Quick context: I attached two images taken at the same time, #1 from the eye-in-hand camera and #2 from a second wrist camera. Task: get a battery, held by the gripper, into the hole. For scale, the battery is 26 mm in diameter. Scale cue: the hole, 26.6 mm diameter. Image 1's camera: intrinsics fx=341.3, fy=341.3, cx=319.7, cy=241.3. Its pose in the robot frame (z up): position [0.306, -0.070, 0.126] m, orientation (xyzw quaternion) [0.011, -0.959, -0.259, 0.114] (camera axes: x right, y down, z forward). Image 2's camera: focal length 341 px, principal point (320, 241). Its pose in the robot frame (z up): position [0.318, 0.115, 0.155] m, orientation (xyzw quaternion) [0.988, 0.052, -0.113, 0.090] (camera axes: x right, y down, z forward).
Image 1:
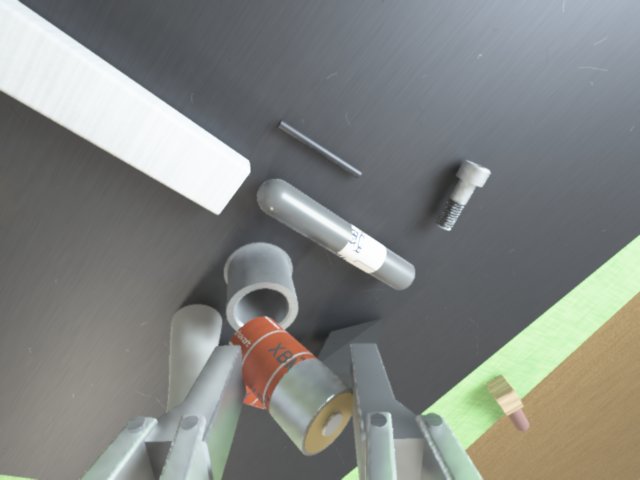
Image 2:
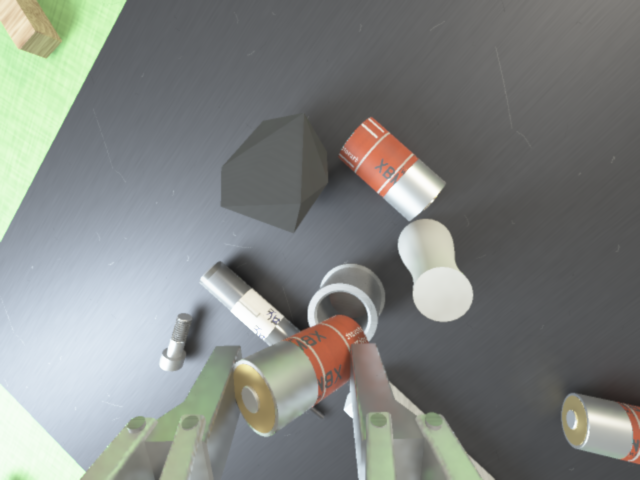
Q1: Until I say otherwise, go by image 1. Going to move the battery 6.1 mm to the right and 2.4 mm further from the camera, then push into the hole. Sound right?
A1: Not yet. Tilt the battery's back end 30° to the left and 3° further from the camera, pivoting on its tip. Then make that move, and push it straight in.
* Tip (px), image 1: (252, 342)
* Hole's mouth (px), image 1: (263, 311)
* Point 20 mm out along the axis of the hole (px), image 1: (266, 340)
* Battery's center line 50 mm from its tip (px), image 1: (331, 422)
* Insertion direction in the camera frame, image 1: [-0.21, -0.50, 0.84]
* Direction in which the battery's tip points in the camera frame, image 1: [-0.67, -0.36, 0.65]
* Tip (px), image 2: (346, 343)
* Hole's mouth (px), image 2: (341, 317)
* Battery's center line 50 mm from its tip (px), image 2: (252, 398)
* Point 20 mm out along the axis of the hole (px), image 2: (334, 334)
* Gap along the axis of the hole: 22.2 mm
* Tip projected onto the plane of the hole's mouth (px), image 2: (353, 323)
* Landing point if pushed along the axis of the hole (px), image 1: (250, 309)

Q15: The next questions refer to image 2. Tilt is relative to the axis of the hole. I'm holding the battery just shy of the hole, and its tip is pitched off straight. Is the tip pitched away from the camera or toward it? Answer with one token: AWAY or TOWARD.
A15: TOWARD

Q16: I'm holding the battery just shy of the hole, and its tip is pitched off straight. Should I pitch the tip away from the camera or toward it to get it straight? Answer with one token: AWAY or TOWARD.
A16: AWAY
